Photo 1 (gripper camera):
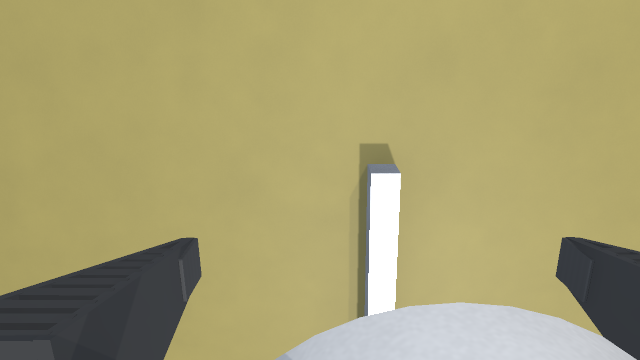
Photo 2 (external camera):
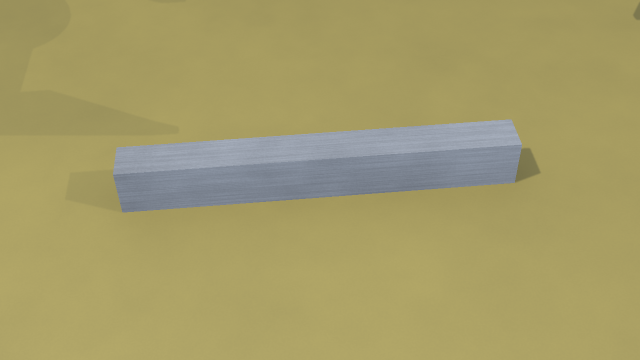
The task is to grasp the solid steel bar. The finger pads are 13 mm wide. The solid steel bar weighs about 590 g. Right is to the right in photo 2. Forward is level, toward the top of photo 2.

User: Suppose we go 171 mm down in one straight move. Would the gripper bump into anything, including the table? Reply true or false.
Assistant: true
